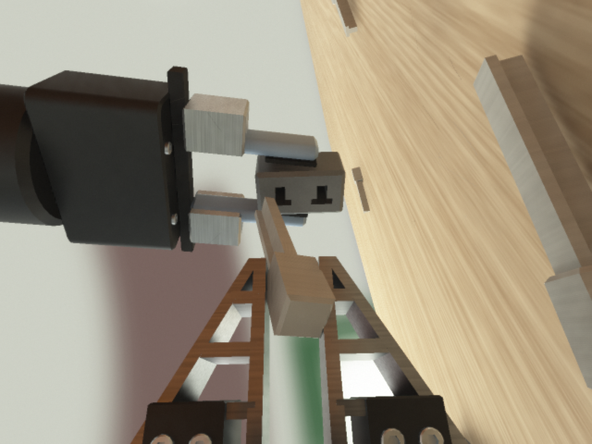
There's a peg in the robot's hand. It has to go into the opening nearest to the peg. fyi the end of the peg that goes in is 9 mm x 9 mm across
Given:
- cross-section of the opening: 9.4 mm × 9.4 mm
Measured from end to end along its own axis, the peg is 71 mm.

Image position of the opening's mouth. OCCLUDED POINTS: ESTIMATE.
(280, 196)
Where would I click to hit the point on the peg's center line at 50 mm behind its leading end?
(289, 273)
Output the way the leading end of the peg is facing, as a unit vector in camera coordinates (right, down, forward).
[-0.20, -0.43, 0.88]
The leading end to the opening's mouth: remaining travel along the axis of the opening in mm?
5.9 mm
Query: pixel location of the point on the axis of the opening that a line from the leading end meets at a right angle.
(280, 203)
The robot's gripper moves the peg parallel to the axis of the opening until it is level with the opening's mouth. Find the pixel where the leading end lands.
(267, 199)
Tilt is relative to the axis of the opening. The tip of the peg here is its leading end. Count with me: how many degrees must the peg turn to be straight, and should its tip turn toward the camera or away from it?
10 degrees, toward the camera.
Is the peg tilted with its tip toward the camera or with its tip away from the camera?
It's tilted 10° with its tip away from the camera.
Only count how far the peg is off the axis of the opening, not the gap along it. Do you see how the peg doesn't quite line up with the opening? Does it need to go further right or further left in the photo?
It needs to go further right.
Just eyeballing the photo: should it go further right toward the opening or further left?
It should go further right.
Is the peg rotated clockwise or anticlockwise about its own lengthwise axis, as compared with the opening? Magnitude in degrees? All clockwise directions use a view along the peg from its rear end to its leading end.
clockwise, 18 degrees
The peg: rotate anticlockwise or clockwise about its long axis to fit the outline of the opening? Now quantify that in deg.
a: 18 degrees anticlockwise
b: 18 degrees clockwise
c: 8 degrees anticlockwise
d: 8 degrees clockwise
a
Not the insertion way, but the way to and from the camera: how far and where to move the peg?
1.9 mm closer to the camera
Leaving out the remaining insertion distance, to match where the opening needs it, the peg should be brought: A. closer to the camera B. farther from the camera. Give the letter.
A
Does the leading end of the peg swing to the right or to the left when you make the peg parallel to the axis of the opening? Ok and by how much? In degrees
right, 9 degrees
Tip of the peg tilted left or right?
Left
